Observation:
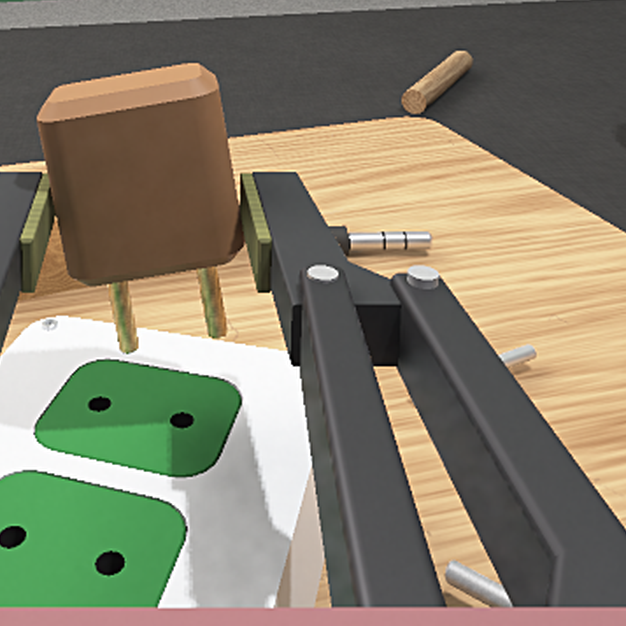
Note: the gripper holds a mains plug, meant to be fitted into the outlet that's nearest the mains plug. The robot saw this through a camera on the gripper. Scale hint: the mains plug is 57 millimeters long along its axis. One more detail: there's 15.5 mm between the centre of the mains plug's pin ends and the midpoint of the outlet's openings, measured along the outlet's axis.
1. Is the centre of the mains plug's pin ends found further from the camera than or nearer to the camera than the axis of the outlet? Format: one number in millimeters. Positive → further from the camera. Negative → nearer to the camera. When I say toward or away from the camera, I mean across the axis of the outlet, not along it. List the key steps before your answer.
Tip at [174, 342], outlet at [140, 412]
Gap along the axis ≈ 15.5 mm
Pushed straight in, it lands at [177, 407]
Its miss has a component of 1.9 px further from the camera
Scale that way ≈ 3.01 px/mm
Offset = 1.9 / 3.01 = 0.6 mm
Answer: 0.6
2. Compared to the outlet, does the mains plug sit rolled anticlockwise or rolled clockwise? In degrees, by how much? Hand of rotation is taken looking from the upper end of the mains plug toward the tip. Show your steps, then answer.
Across its tip, its midline runs from [120, 351] to [228, 333]
Matched to the outlet, that would run from [124, 340] to [226, 343]
So it's rolled about 21° anticlockwise
Answer: 21° anticlockwise
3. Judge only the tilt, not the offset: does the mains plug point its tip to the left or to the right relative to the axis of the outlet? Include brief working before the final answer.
Tip at [174, 342]
50 mm back along its center line: [131, 115]
If it were straight, that would be at [162, 116]
The difference has a component of 30.0 px to the left
At about 4.94 px/mm, that's 30.0 / 4.94 = 6.1 mm
Its upper end leans asin(6.1 / 50) = 7° that way, so its tip points to the right
Answer: Right
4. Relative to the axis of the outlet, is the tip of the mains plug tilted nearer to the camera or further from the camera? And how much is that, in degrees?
3° nearer
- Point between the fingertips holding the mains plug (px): [147, 194]
